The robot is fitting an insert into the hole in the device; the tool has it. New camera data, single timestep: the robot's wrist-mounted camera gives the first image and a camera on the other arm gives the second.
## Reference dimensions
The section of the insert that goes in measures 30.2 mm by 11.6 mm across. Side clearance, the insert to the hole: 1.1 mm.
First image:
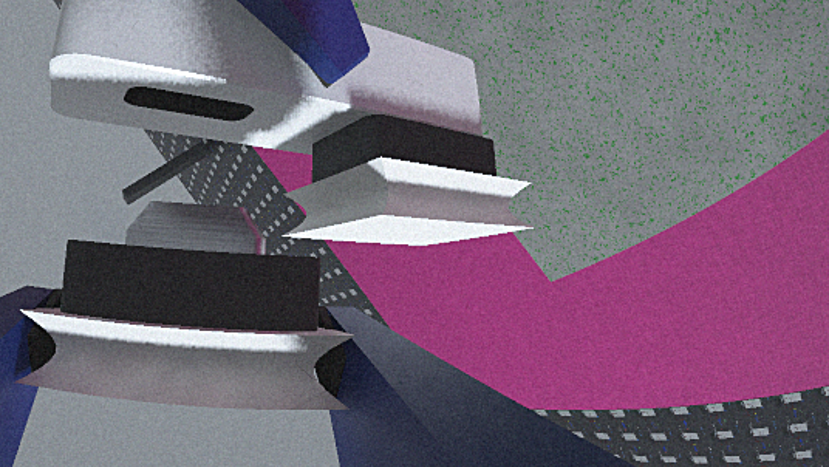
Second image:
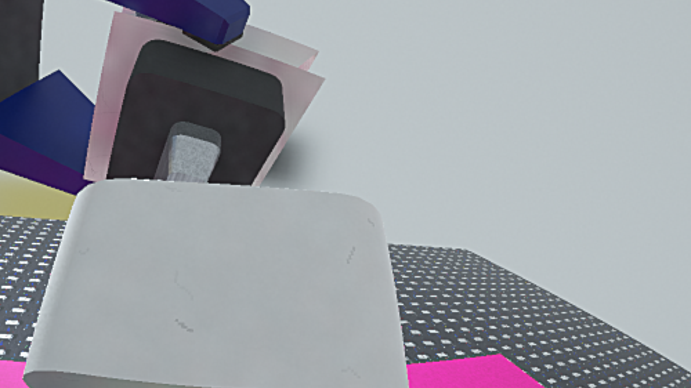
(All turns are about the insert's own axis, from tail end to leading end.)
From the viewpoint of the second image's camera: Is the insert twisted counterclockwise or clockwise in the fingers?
Clockwise
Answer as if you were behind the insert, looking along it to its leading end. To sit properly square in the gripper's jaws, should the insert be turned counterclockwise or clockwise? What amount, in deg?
Clockwise, 2°
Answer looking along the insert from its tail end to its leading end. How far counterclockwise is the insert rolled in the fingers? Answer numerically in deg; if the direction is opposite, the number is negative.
2
